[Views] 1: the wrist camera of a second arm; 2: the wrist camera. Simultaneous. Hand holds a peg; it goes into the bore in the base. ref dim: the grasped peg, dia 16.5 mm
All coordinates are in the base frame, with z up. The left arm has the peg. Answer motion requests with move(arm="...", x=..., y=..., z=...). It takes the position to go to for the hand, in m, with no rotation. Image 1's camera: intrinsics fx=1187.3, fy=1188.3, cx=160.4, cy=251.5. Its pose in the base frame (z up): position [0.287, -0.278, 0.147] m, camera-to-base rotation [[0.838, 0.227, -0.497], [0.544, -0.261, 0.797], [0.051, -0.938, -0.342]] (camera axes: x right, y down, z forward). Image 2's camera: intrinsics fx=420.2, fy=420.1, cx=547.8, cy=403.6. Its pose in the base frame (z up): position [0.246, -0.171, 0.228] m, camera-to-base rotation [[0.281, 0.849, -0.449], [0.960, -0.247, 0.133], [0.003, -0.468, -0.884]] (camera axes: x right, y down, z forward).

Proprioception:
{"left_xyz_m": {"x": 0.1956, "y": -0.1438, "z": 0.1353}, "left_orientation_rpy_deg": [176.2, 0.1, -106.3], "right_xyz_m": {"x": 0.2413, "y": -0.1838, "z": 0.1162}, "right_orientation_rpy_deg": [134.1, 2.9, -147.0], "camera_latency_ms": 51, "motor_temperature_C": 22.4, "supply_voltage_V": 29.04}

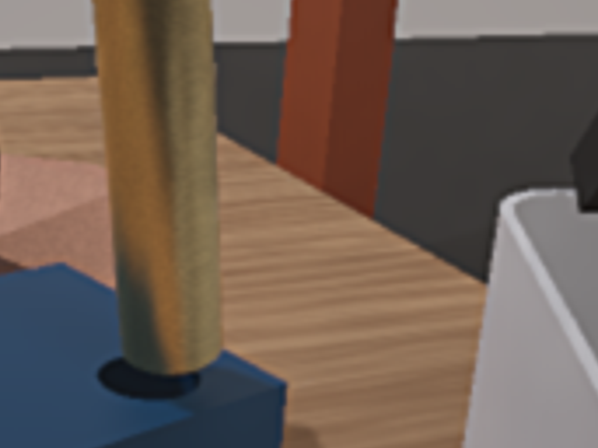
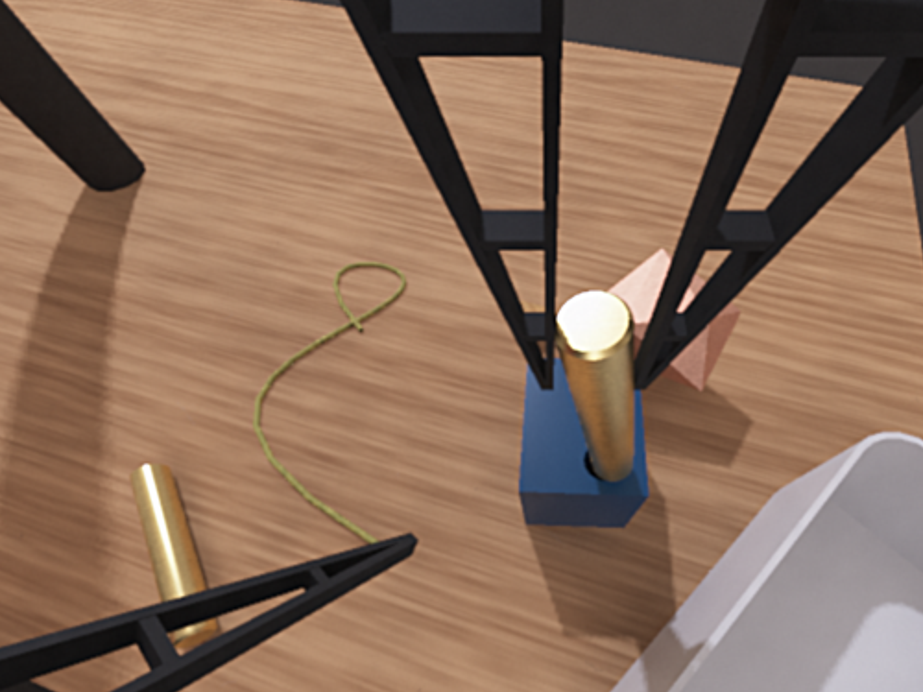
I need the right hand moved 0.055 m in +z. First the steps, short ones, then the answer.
Now at {"x": 0.2413, "y": -0.1838, "z": 0.1162}
Move by {"x": 0.0000, "y": 0.0000, "z": 0.0550}
x: 0.2413 + 0.0000 = 0.2413
y: -0.1838 + 0.0000 = -0.1838
z: 0.1162 + 0.0550 = 0.1712
Answer: move(arm="right", x=0.2413, y=-0.1838, z=0.1712)

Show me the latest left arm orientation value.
[176.2, 0.1, -106.3]
